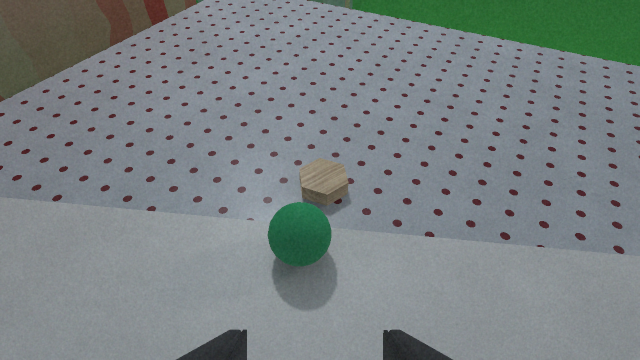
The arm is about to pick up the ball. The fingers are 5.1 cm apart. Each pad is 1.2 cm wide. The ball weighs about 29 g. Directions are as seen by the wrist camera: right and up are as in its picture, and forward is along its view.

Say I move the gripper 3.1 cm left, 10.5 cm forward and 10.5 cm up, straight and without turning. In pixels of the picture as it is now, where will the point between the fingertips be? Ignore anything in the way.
[269, 114]

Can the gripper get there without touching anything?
Yes.

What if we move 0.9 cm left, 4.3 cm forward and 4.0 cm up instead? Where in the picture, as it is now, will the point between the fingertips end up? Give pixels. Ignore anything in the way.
[298, 225]
